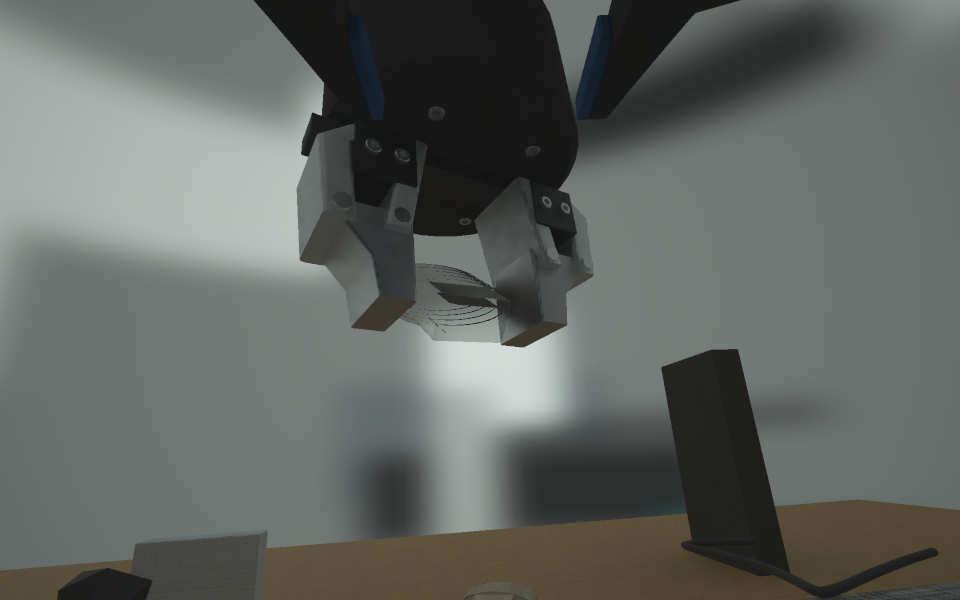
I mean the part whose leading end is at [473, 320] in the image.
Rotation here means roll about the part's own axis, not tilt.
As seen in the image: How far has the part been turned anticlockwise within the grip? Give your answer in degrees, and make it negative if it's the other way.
5
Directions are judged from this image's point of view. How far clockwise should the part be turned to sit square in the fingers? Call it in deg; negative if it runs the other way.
5
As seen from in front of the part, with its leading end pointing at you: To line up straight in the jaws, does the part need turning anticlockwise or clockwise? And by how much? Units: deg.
clockwise, 5°
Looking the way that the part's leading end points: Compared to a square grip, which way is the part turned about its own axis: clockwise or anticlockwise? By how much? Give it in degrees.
clockwise, 5°
